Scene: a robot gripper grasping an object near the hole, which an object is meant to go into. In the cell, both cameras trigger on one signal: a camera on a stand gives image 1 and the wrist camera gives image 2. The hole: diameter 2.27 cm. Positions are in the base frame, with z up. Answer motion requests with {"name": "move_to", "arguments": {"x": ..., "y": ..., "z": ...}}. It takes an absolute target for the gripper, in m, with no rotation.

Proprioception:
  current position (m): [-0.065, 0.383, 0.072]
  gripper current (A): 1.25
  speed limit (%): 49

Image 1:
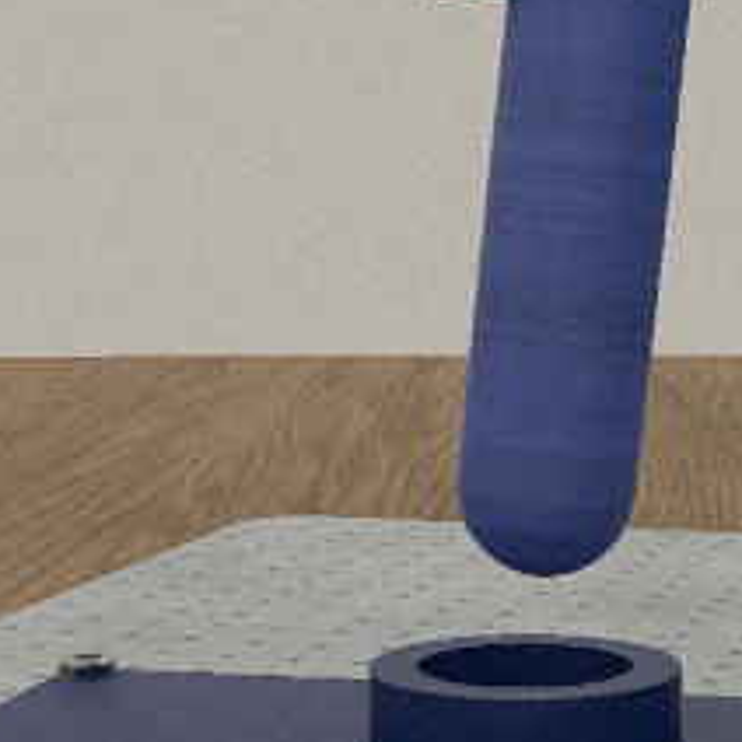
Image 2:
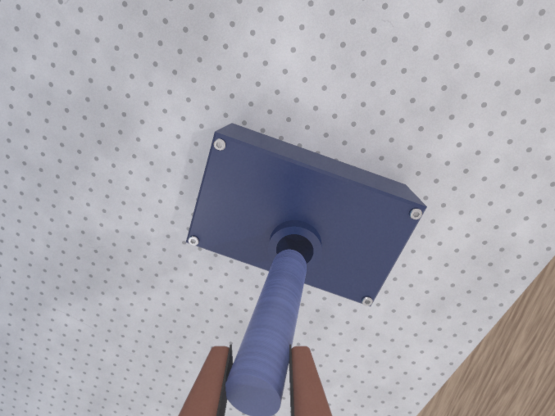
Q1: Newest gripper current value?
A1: 1.25 A
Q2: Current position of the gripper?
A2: [-0.065, 0.383, 0.072]
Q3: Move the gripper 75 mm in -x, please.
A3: {"name": "move_to", "arguments": {"x": -0.140, "y": 0.383, "z": 0.072}}
